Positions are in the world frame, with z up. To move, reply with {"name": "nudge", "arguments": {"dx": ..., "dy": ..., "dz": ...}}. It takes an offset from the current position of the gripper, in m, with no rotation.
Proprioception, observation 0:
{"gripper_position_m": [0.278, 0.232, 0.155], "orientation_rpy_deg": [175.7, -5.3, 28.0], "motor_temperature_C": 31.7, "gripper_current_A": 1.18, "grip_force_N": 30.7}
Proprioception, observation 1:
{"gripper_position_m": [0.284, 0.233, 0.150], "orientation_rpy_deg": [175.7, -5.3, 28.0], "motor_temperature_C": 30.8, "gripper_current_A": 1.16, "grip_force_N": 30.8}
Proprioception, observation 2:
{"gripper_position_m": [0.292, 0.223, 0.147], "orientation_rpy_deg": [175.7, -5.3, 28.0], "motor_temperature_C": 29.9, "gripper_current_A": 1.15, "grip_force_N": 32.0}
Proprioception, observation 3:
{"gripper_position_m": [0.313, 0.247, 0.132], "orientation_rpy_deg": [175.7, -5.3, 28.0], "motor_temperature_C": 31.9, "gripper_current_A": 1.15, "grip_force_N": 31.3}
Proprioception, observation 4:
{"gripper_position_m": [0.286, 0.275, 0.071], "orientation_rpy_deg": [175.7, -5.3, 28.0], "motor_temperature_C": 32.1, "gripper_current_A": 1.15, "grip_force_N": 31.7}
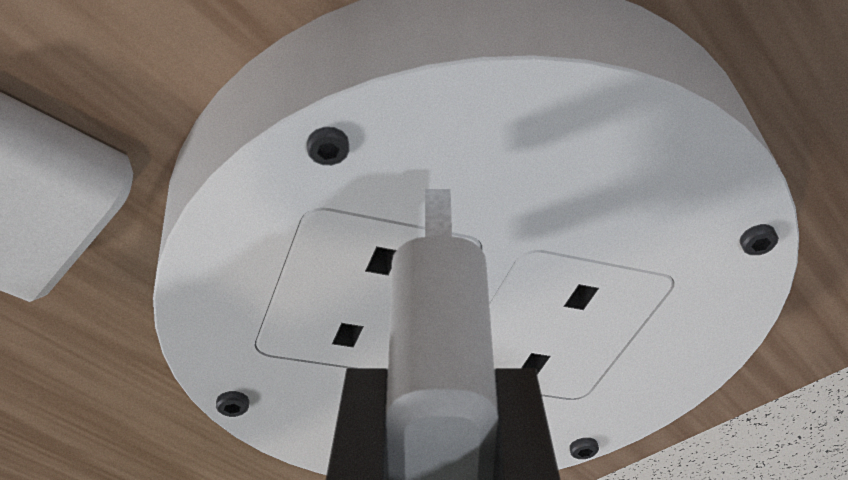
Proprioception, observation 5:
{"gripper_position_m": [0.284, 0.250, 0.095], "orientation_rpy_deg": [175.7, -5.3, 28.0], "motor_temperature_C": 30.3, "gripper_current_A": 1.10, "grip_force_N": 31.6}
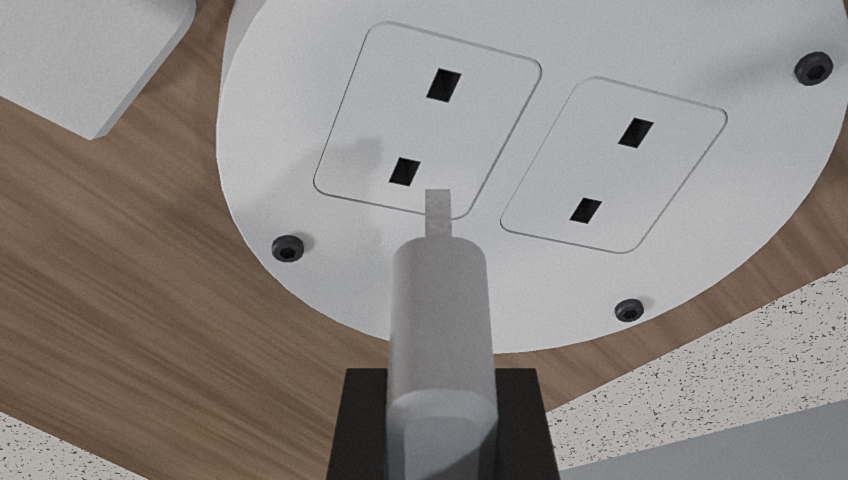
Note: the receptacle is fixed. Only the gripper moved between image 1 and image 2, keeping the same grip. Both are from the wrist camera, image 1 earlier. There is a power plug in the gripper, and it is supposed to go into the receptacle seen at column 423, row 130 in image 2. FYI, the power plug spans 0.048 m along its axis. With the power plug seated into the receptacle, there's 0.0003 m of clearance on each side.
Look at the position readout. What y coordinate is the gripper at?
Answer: 0.250
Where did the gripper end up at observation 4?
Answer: [0.286, 0.275, 0.071]
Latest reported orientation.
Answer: [175.7, -5.3, 28.0]
